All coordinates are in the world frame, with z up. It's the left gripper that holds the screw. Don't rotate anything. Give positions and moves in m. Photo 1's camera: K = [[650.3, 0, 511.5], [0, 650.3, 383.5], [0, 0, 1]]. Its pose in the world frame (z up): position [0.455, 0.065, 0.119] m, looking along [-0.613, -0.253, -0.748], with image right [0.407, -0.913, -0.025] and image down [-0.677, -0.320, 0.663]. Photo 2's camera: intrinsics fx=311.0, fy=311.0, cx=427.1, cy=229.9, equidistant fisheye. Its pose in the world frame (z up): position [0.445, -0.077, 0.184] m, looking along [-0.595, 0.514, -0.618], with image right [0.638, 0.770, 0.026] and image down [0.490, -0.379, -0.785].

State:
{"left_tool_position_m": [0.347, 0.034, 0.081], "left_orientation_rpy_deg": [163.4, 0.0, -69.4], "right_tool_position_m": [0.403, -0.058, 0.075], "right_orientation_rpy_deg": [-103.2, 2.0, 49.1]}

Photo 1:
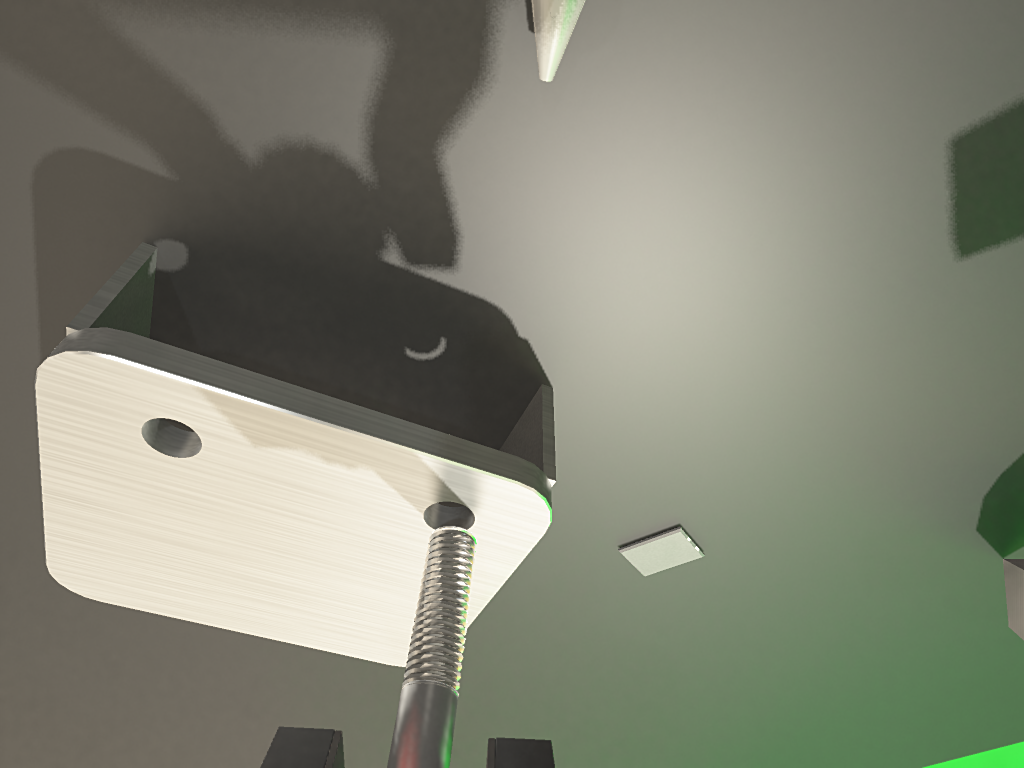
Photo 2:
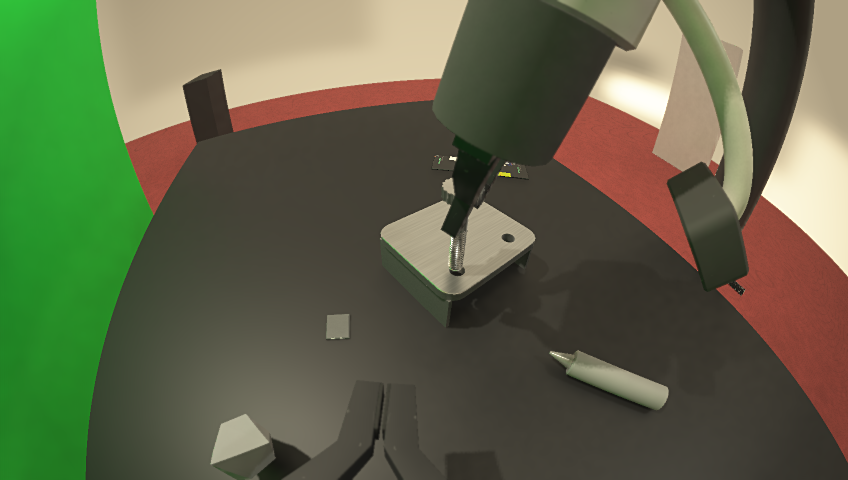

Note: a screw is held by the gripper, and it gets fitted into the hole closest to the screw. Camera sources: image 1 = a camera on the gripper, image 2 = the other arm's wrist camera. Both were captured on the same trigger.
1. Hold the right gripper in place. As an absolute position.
[0.403, -0.058, 0.075]
